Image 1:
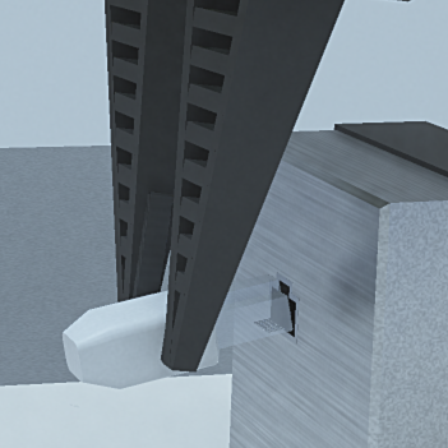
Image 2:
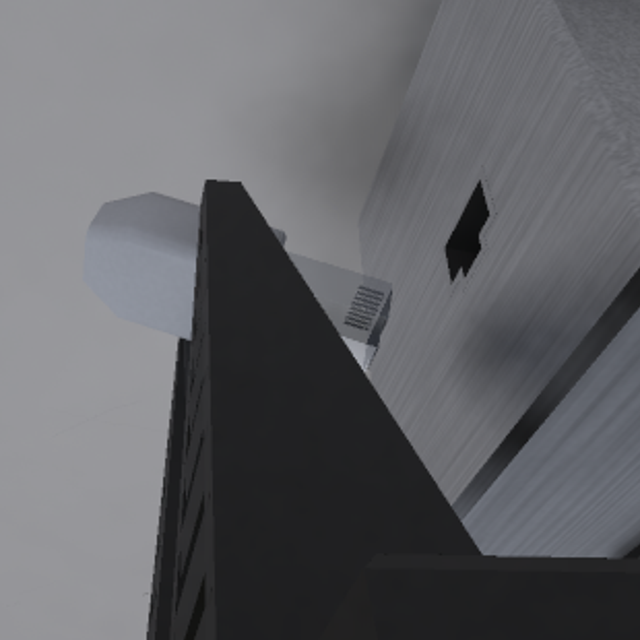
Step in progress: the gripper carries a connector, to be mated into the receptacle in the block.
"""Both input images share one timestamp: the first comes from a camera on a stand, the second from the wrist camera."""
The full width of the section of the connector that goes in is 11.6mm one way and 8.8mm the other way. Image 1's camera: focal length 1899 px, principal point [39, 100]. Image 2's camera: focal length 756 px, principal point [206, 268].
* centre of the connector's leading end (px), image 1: [278, 305]
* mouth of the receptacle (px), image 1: [283, 311]
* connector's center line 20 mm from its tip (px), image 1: [176, 330]
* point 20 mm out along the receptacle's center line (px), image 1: [184, 317]
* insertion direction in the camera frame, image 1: [0.96, -0.03, 0.27]
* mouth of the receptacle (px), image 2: [465, 232]
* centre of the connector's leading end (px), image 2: [377, 330]
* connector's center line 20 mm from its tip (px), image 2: [232, 285]
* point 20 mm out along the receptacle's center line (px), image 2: [308, 205]
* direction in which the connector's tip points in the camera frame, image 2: [0.95, 0.29, -0.09]
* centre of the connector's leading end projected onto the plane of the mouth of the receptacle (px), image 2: [430, 339]
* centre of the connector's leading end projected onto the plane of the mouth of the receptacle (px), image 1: [315, 303]
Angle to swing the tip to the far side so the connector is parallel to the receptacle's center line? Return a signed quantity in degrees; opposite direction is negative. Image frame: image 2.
8
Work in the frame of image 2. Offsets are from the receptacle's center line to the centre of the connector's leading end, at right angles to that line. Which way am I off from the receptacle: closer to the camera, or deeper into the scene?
Deeper into the scene.
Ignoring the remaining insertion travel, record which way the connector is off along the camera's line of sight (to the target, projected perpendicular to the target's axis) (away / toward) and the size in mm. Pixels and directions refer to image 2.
Away, 6 mm
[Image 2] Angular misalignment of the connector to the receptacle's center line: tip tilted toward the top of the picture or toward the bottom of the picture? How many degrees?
down, 7 deg
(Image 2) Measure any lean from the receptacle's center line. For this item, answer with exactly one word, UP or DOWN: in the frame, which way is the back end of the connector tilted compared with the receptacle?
UP
